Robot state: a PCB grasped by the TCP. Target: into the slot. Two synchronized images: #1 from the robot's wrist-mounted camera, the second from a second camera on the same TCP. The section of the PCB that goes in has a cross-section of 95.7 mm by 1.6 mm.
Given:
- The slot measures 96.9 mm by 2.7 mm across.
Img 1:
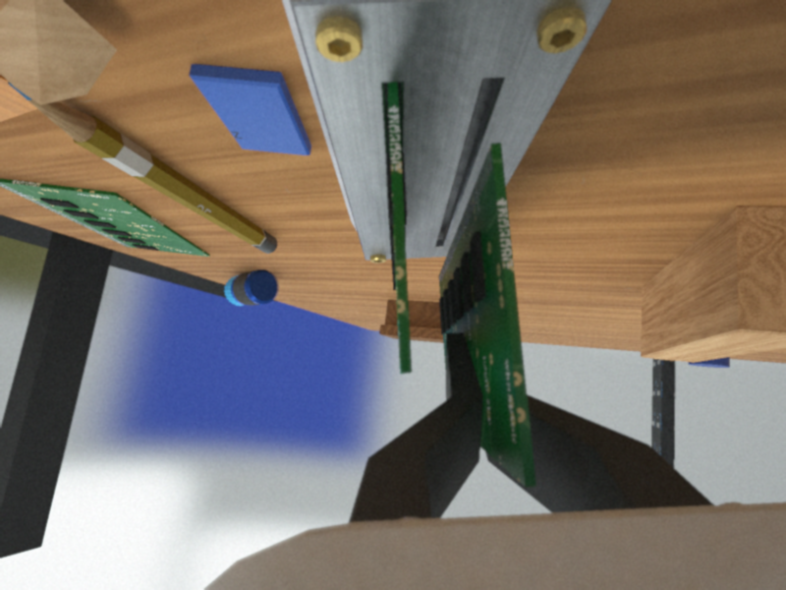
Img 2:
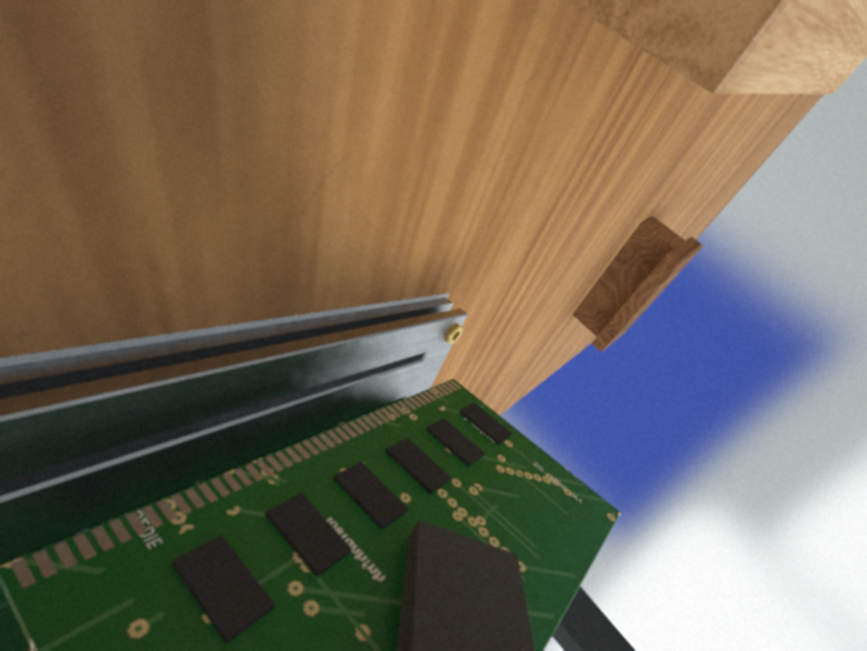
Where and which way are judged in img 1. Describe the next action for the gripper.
It's lined up and straight, so slide it straight in.
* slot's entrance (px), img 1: [455, 197]
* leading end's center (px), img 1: [457, 235]
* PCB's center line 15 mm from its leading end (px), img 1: [461, 290]
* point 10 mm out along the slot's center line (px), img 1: [458, 232]
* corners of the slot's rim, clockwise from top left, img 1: [483, 85], [499, 84], [443, 246], [436, 246]
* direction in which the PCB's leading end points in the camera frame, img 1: [-0.05, -0.98, 0.18]
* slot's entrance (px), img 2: [285, 401]
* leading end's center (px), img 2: [319, 435]
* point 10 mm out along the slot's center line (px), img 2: [316, 433]
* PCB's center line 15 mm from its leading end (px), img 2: [371, 489]
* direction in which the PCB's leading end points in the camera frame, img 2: [-0.73, -0.55, 0.40]
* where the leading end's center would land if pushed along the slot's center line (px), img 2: [286, 401]
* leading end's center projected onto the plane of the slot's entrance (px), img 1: [454, 197]
